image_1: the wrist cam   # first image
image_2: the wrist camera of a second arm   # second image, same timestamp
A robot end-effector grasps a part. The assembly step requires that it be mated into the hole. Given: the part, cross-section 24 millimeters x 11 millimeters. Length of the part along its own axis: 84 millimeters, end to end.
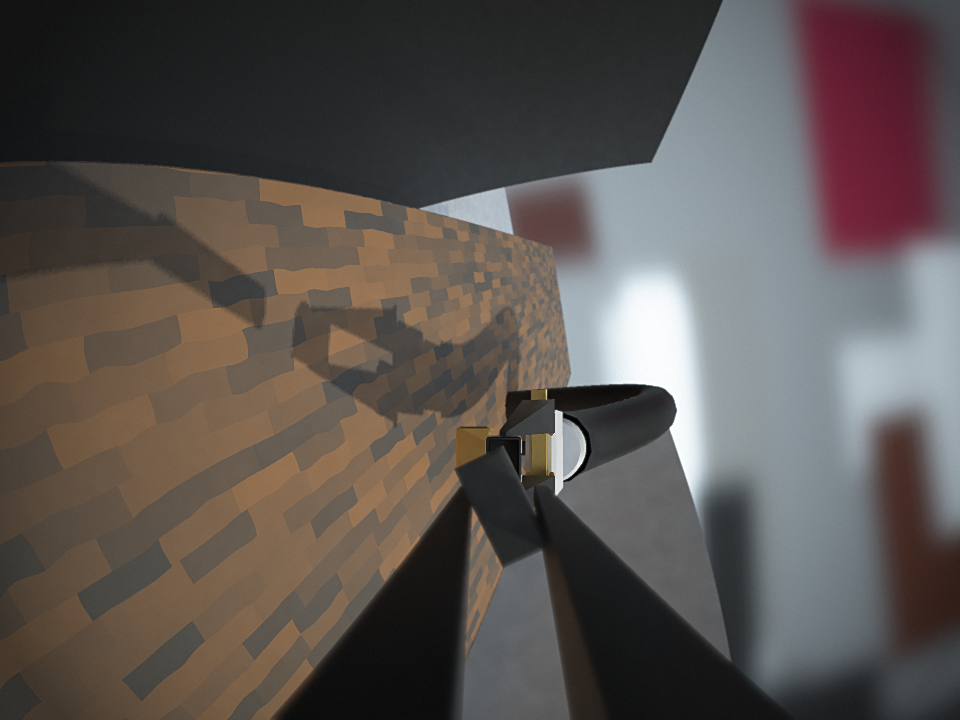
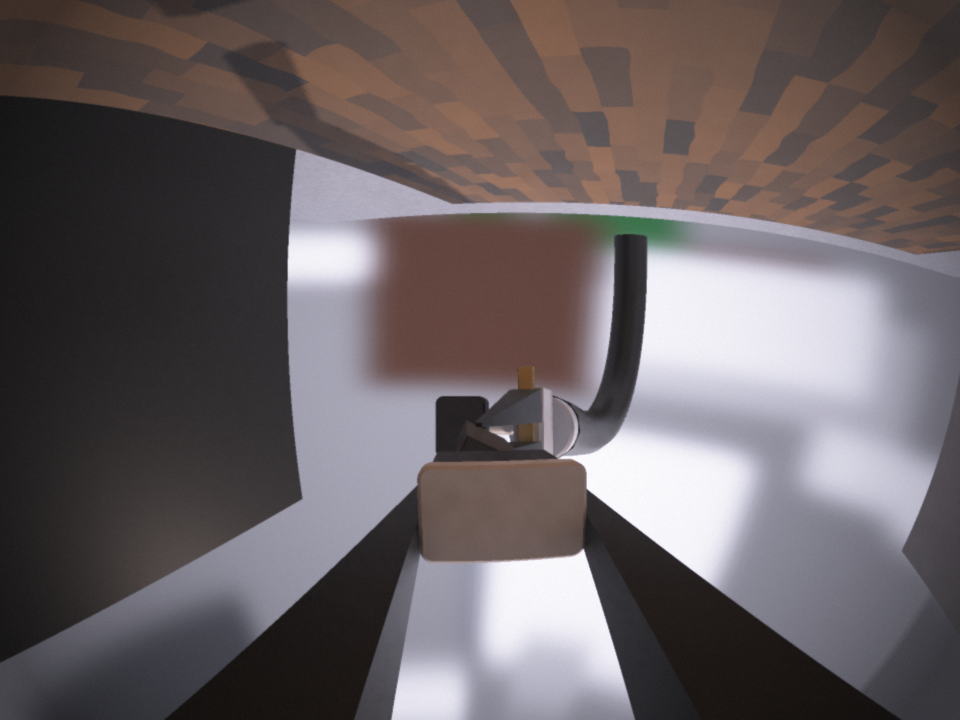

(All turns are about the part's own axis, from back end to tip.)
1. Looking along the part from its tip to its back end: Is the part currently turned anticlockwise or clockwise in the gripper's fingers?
clockwise

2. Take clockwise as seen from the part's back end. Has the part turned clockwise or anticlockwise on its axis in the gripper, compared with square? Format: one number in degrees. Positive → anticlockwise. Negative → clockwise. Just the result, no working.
26

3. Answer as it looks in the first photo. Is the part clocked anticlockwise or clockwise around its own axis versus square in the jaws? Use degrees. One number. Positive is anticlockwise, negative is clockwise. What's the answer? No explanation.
26

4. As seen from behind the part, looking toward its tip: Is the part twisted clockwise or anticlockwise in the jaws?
anticlockwise

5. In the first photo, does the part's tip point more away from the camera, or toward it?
away
